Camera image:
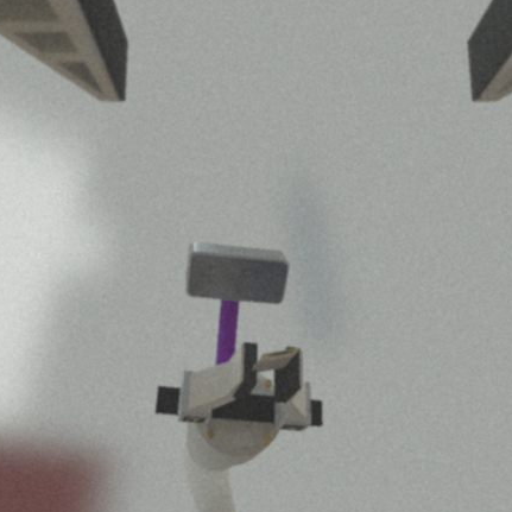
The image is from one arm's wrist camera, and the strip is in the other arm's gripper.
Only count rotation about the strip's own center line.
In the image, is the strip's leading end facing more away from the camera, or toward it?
toward
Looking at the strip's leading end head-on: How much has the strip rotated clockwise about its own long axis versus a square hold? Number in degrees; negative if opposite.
-16
